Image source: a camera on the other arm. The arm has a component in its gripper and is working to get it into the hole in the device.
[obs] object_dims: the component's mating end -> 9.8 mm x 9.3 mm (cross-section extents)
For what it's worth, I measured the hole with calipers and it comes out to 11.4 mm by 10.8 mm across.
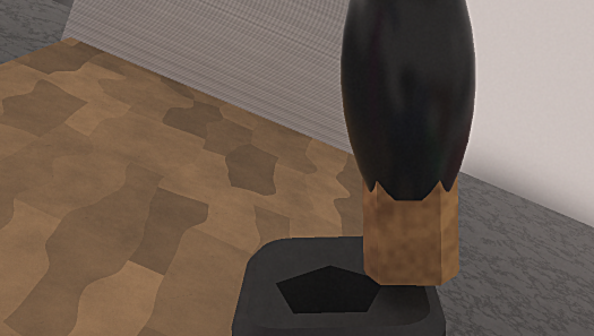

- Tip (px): (410, 277)
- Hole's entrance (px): (330, 289)
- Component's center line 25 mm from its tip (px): (407, 30)
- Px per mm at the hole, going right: 9.8
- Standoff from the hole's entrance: 1.4 mm
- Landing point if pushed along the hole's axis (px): (410, 289)
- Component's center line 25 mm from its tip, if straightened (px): (410, 29)
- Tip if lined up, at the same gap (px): (329, 277)
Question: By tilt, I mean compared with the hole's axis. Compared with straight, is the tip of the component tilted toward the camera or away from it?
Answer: The tip is tilted 14° toward the camera.
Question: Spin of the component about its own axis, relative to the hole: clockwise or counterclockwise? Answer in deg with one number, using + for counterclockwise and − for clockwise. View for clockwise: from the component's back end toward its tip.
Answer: -7
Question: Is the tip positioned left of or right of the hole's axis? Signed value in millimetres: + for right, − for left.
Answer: 8.2
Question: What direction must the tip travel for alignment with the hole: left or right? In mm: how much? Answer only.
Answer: Left, 8.2 mm
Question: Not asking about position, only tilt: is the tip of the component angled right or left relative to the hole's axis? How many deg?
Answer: 0 degrees
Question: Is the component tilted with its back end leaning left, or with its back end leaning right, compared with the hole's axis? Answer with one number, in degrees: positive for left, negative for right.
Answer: 0
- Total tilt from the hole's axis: 14 degrees
